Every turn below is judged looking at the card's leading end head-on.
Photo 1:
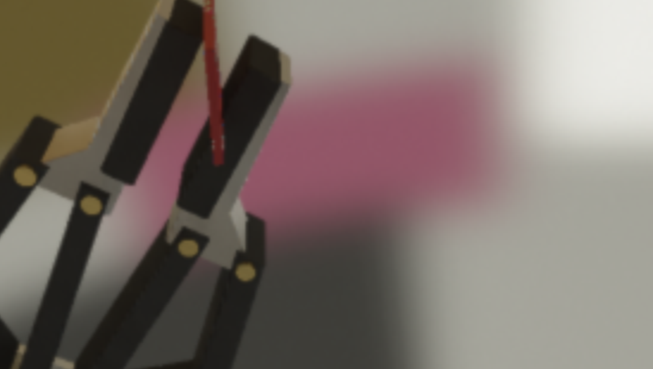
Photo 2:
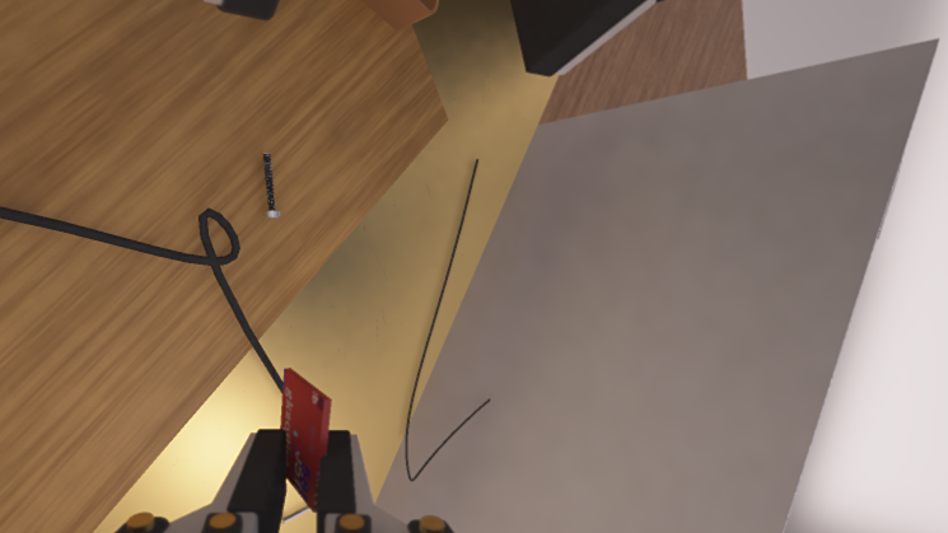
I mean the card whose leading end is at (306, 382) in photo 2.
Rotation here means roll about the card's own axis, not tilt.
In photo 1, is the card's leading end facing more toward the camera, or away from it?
Toward
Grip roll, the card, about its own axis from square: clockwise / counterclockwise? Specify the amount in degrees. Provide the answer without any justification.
Counterclockwise, 29.7 degrees
